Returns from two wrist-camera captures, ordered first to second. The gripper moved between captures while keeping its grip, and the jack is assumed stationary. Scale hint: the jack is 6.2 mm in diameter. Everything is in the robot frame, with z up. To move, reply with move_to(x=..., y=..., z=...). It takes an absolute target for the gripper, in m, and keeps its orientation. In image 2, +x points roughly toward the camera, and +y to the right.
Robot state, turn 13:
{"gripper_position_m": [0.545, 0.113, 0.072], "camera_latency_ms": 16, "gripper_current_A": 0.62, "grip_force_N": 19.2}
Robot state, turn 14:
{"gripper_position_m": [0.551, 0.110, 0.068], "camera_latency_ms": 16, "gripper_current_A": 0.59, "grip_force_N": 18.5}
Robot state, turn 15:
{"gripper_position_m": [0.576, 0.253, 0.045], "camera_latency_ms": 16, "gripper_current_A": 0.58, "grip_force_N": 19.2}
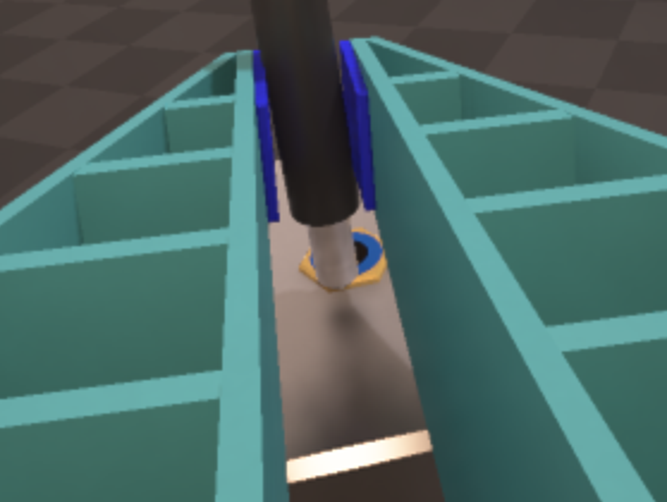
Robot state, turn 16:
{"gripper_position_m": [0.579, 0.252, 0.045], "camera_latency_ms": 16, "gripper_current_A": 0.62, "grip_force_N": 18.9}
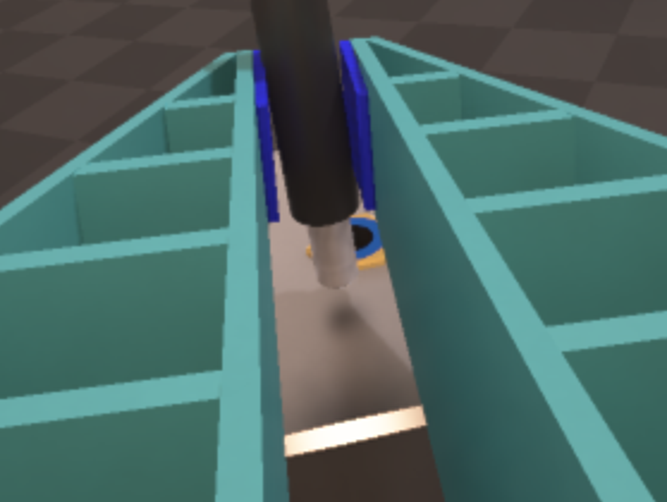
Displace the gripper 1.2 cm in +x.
move_to(x=0.591, y=0.252, z=0.045)

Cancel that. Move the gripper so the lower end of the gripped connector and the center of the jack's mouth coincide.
move_to(x=0.569, y=0.254, z=0.044)

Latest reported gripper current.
0.62 A

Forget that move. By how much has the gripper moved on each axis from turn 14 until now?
[0.028, 0.142, -0.023]
